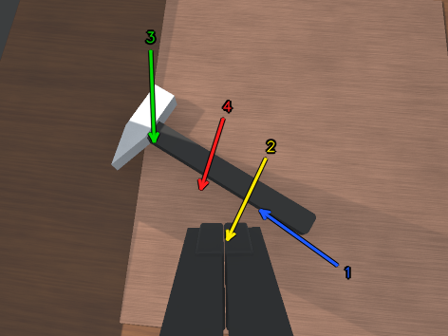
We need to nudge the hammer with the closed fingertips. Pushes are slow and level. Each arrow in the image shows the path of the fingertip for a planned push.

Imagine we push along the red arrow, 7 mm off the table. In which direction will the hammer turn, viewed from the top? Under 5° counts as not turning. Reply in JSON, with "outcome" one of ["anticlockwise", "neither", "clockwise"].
{"outcome": "clockwise"}
